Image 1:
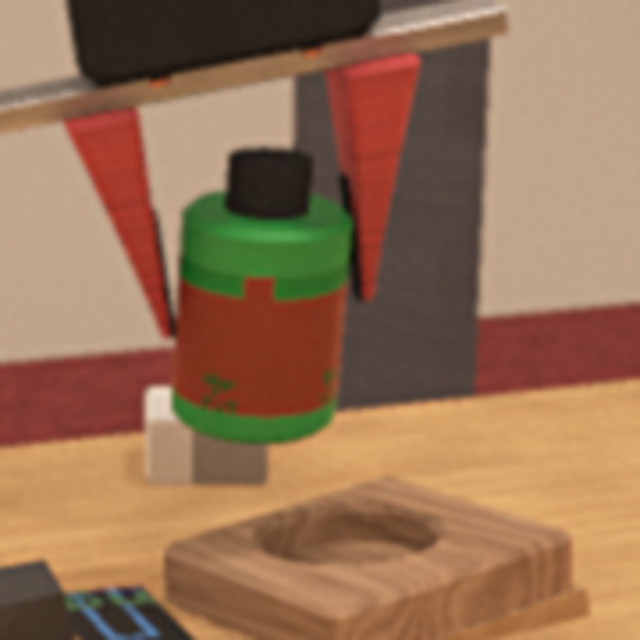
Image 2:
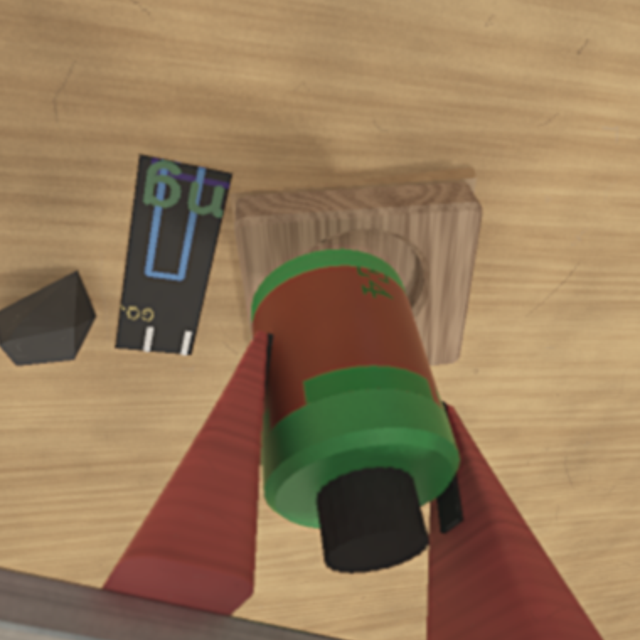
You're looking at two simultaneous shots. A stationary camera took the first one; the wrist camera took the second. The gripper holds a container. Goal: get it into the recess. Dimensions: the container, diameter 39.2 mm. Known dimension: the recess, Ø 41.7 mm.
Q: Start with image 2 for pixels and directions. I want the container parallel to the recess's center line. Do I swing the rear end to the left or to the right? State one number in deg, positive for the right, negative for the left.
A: -2

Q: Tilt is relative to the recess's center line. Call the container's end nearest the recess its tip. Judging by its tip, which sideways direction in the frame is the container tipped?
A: Left

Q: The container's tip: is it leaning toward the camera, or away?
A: toward

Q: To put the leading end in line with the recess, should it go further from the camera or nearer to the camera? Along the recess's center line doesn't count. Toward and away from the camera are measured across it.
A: further

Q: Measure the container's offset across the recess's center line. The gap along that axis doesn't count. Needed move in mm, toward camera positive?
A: -20 mm
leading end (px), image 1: (251, 417)
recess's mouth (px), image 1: (348, 532)
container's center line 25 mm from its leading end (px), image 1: (258, 318)
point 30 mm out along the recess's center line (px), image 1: (342, 412)
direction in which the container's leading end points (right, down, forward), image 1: [-0.02, 0.91, 0.42]
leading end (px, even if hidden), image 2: (327, 301)
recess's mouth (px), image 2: (360, 290)
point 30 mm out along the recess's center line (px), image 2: (375, 356)
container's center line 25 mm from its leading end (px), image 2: (343, 381)
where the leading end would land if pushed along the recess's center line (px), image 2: (319, 242)
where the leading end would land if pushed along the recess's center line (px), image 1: (258, 527)
